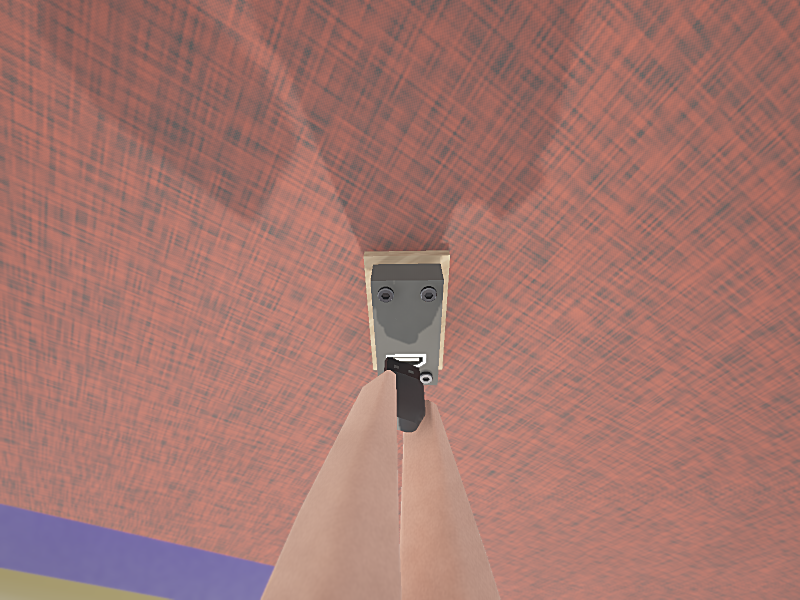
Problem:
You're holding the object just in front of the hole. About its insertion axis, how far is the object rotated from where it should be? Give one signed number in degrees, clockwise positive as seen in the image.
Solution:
+27°

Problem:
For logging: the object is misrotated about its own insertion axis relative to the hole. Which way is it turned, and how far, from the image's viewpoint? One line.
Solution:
clockwise 27 degrees

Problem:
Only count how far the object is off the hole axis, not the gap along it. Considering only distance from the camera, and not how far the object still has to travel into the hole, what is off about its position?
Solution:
It is too close to the camera

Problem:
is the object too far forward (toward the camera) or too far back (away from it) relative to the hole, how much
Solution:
too far forward, 6 mm

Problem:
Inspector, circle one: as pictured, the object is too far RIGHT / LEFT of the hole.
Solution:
Left
